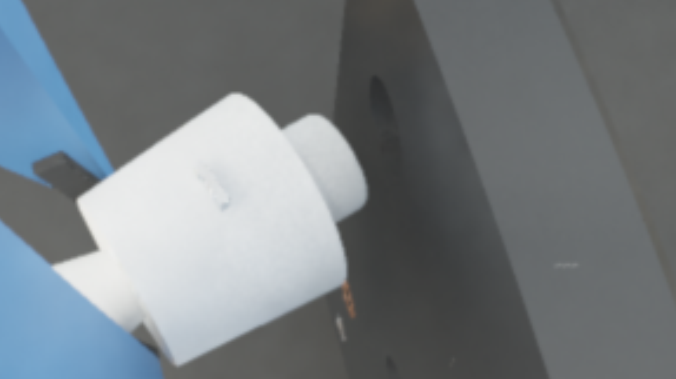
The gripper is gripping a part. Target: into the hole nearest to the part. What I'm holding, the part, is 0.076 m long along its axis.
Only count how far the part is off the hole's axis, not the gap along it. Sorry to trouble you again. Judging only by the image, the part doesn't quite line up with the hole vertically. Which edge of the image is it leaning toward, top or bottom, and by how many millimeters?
Bottom, 4 mm
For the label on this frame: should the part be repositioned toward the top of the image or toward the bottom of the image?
Top
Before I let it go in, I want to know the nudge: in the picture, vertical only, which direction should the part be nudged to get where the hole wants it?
Up
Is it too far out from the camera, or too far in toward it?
Too far in toward the camera, 5 mm.
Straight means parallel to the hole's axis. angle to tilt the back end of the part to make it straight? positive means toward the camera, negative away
-10°
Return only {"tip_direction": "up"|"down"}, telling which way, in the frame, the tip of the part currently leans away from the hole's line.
{"tip_direction": "up"}
